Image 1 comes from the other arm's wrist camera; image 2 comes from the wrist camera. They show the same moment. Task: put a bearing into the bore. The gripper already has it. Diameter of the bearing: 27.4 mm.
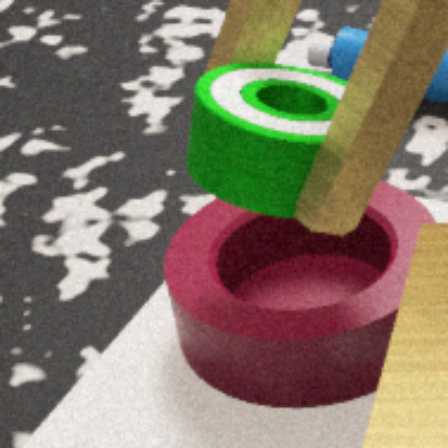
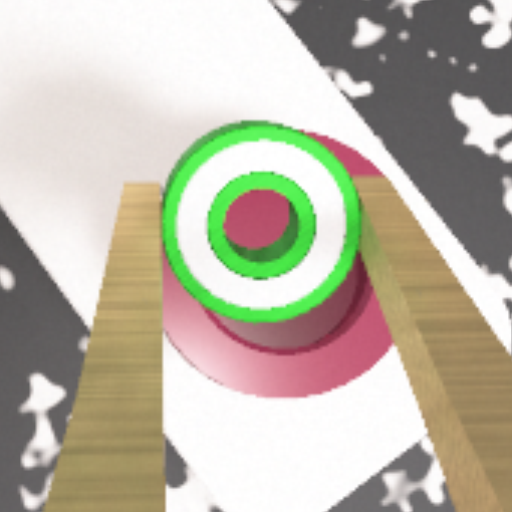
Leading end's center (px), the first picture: (280, 174)
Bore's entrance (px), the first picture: (303, 249)
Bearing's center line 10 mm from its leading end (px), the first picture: (290, 112)
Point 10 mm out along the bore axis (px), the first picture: (296, 198)
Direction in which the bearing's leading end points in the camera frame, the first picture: [-0.21, 0.86, 0.47]
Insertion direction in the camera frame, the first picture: [0.04, 0.79, 0.62]
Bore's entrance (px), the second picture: (283, 260)
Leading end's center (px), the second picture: (254, 213)
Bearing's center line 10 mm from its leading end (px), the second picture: (260, 223)
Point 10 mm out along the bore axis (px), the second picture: (289, 253)
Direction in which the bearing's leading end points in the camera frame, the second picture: [0.02, -0.15, 0.99]
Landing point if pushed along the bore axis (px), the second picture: (244, 232)
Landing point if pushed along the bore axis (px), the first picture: (295, 279)
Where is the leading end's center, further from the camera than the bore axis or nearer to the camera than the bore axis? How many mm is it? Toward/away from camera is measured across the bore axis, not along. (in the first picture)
8 mm nearer
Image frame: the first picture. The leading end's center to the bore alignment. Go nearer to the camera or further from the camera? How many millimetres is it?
8 mm further
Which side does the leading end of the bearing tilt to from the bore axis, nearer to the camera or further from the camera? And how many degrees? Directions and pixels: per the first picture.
6.9° nearer
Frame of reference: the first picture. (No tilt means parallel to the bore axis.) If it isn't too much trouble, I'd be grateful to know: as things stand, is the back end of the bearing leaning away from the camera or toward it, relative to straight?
Away
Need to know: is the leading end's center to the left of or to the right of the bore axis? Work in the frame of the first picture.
Left
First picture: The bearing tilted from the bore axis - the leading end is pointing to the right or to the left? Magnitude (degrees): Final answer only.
15.9° left
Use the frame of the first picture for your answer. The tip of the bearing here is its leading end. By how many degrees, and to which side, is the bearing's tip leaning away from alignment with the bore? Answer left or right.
15.9 degrees, left
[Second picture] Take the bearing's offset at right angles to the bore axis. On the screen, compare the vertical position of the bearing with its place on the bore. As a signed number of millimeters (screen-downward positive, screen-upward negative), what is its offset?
-5 mm
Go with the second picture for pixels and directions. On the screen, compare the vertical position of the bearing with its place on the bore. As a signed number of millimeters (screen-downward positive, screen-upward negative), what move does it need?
+5 mm
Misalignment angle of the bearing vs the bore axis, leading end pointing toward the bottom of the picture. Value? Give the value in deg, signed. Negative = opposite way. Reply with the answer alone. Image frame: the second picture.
-17.3
